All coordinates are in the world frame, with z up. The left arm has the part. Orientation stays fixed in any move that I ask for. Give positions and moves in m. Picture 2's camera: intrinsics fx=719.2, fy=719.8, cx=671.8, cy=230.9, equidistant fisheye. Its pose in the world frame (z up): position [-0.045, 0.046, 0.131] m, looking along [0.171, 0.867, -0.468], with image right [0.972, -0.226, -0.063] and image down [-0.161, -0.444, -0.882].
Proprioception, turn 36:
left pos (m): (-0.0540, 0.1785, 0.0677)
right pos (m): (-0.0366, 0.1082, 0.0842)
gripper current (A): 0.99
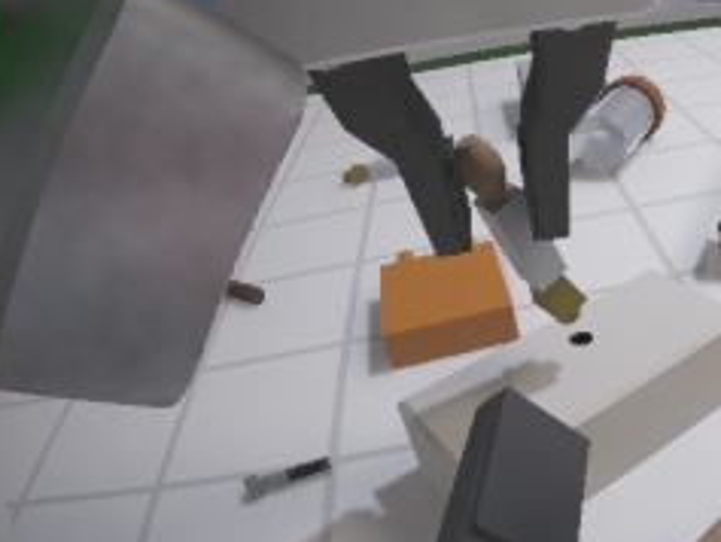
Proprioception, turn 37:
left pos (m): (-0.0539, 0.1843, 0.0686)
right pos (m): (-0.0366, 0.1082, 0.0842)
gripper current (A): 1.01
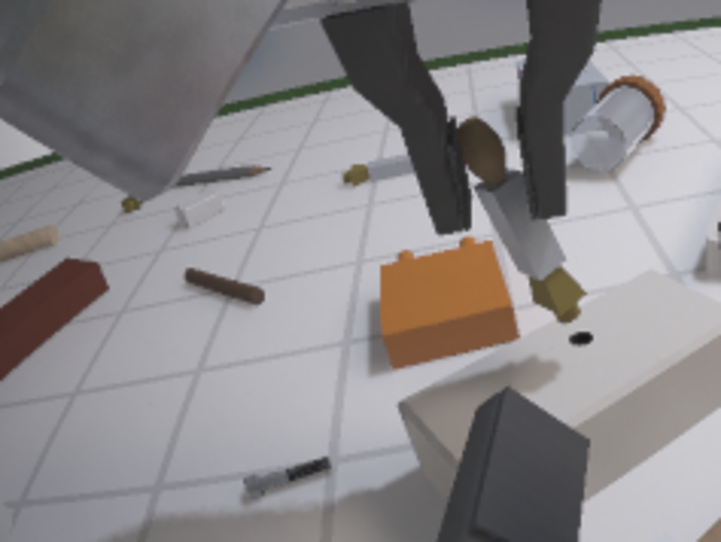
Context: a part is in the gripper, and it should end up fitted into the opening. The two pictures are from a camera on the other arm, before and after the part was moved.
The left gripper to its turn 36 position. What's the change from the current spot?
(-0.0001, -0.0058, -0.0009)
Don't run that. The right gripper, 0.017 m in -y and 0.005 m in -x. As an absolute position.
(-0.0416, 0.0912, 0.0842)
